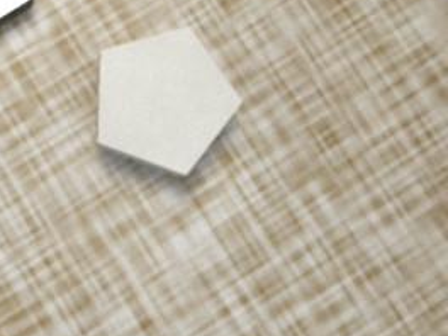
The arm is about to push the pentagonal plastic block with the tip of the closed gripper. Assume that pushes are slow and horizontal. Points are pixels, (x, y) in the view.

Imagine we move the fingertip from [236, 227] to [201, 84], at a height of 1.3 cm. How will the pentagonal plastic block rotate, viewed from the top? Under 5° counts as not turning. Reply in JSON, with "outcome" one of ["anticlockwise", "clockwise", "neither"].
{"outcome": "anticlockwise"}
